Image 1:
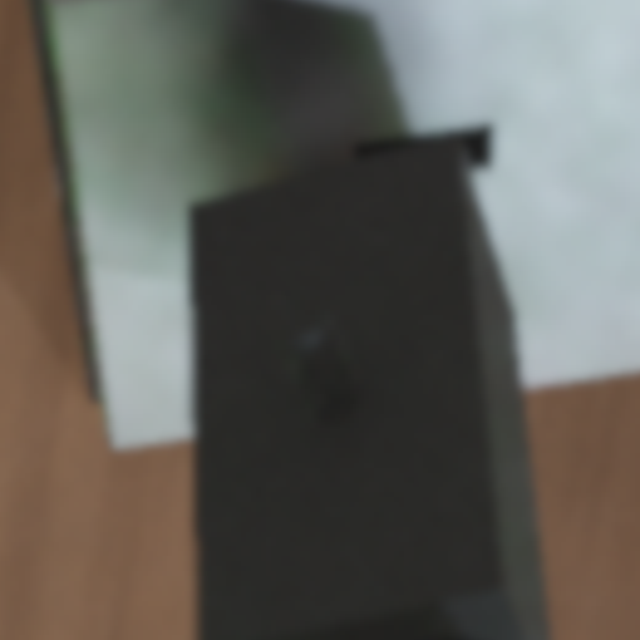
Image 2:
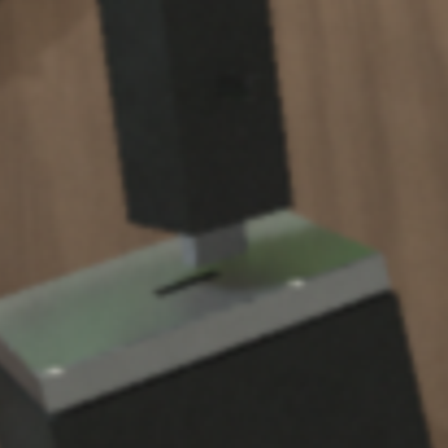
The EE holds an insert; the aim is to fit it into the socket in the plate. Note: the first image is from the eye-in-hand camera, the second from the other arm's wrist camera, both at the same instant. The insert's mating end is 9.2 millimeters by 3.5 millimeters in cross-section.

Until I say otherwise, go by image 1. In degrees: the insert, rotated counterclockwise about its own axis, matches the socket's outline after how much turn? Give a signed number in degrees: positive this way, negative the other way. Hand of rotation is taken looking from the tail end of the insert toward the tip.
-15.3
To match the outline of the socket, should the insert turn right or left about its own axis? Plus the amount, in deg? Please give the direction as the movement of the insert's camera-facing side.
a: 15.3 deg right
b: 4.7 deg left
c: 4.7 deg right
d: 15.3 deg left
a
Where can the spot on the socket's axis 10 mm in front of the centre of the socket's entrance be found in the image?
(453, 261)
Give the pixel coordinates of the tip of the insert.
(351, 190)
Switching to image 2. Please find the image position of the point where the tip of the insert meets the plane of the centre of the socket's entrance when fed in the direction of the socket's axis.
(219, 270)
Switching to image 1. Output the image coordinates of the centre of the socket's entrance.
(423, 155)
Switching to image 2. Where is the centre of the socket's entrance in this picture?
(186, 283)
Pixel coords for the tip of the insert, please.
(216, 258)
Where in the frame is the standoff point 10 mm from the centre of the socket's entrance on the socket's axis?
(169, 217)
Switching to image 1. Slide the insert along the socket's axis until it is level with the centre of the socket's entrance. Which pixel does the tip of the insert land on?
(346, 171)
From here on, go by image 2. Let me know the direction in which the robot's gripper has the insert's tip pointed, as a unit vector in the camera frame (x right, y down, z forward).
[0.13, 0.96, 0.23]
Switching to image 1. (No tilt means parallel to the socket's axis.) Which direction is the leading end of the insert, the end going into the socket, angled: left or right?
right
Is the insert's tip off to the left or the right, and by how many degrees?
The right, 7.3°
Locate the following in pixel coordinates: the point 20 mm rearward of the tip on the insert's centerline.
(366, 416)
